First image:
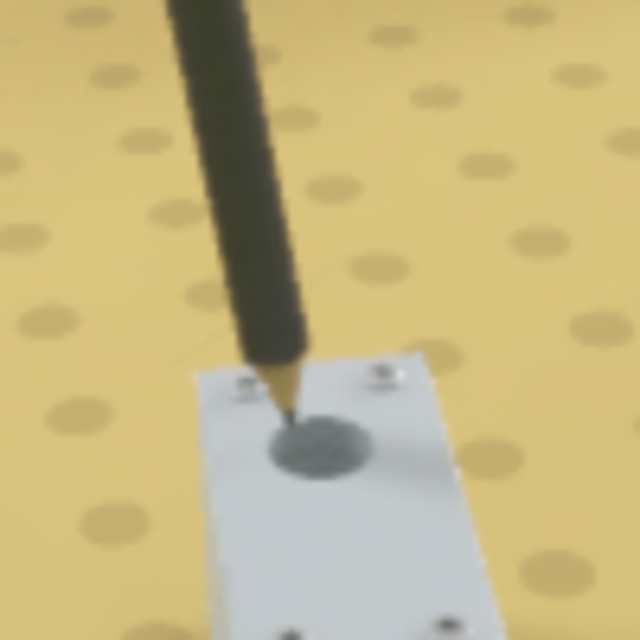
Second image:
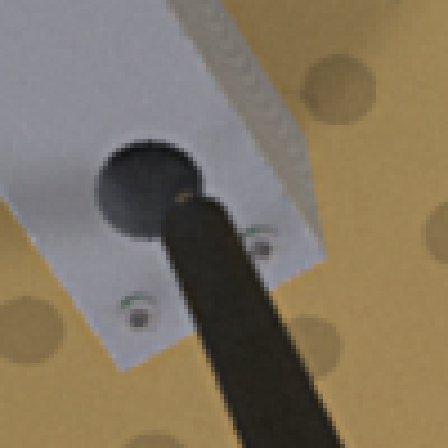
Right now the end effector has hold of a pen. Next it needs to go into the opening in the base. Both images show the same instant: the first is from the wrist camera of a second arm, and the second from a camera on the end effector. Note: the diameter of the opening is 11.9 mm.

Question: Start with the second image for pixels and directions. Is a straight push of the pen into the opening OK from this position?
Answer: Not yet. Swing the pen's tail end 8.7° left, pivoting on its leading end. Shift the pen 3.5 mm left. Then push it straight in.
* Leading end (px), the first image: x=290, y=425
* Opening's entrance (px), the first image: x=321, y=447
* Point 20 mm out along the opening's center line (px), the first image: x=318, y=291
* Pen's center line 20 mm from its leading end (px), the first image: x=258, y=266
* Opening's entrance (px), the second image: x=149, y=190
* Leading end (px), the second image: x=182, y=196
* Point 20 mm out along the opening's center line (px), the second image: x=147, y=266
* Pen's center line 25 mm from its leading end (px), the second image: x=222, y=287
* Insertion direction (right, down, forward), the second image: [-0.12, -0.28, 0.95]
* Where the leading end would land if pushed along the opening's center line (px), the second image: x=182, y=189
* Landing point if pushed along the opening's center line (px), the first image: x=291, y=441
